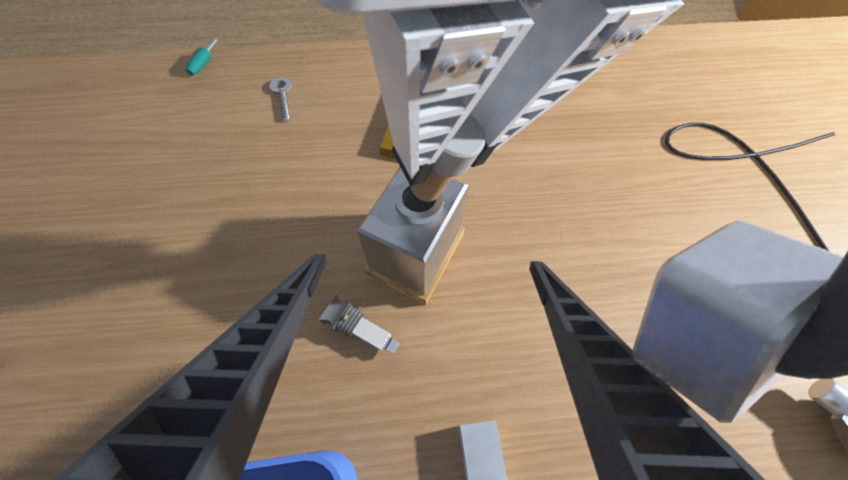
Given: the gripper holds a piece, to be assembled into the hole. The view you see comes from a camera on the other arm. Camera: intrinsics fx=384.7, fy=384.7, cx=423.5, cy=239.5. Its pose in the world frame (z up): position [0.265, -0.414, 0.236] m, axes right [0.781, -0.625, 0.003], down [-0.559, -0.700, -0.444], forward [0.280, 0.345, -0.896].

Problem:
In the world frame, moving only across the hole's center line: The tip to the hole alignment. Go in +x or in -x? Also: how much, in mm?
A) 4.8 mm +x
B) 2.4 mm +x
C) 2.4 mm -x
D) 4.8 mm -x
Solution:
D
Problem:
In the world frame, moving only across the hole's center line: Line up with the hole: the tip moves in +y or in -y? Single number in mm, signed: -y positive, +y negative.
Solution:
0.4
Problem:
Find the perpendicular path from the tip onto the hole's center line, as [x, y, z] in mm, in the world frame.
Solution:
[-4.8, -0.4, 0.0]
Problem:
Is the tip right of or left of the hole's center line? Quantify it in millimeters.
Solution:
right, 3.5 mm
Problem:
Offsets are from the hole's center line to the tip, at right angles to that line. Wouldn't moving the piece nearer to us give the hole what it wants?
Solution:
Yes
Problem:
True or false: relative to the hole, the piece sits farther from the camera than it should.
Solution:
True
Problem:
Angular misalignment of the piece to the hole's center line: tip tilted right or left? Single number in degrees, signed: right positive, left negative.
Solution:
-16
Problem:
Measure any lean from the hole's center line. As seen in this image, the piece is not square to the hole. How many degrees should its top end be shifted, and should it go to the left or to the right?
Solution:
16 degrees, to the left
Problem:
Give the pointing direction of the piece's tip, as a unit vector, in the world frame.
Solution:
[-0.19, 0.21, -0.96]
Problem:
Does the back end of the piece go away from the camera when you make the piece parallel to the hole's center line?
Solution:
yes
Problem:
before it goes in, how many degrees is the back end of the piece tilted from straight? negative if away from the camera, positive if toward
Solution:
+3°
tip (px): (425, 187)
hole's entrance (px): (419, 197)
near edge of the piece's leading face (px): (425, 201)
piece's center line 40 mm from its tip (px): (453, 139)
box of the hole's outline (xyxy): [401, 182, 436, 212]
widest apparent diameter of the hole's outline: 35 px
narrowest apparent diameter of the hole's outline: 29 px
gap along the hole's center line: 4.0 mm
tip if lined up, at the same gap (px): (419, 193)
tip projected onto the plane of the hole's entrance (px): (425, 191)
